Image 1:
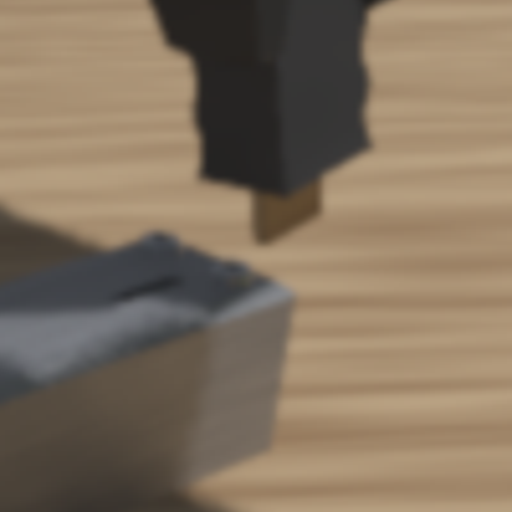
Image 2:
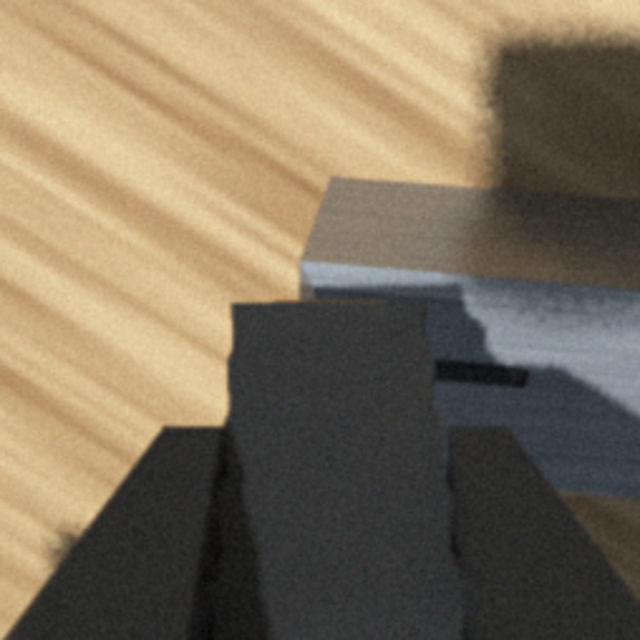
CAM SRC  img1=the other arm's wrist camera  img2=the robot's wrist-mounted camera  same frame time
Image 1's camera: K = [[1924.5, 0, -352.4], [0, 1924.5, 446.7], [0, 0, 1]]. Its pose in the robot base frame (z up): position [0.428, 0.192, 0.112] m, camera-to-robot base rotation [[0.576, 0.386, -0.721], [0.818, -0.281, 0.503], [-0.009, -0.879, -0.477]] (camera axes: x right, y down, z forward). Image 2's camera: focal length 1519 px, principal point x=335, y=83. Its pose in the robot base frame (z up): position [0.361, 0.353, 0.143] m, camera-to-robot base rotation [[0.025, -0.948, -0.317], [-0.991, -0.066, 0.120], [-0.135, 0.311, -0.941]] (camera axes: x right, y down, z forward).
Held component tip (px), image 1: x=288, y=228
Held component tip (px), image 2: x=327, y=309
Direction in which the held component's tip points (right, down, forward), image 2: [-0.02, -0.43, 0.90]
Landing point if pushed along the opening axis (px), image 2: x=339, y=270
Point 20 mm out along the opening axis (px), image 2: x=454, y=500
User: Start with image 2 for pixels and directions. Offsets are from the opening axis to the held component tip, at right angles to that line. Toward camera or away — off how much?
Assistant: 7 mm toward the camera.
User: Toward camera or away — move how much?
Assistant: 7 mm away from the camera.
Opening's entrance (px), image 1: x=148, y=289
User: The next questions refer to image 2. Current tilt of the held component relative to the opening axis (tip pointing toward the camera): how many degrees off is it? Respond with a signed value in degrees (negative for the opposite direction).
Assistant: +6
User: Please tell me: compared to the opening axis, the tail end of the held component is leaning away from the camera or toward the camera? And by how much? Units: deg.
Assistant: 6° away
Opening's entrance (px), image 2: x=468, y=372
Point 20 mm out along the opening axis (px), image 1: x=168, y=122
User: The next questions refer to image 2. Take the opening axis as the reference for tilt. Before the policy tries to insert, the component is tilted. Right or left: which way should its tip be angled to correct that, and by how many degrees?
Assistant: Right, 10 degrees
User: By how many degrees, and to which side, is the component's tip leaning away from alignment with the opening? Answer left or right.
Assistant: 10 degrees, left
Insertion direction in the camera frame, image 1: [0.01, 0.88, 0.48]
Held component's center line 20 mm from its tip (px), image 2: x=332, y=466
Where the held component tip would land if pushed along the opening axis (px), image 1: x=278, y=290
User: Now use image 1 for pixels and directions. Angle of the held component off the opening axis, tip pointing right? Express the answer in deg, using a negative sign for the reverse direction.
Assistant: +11
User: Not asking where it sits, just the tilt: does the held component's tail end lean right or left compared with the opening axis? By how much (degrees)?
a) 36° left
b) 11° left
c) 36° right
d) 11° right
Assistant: b
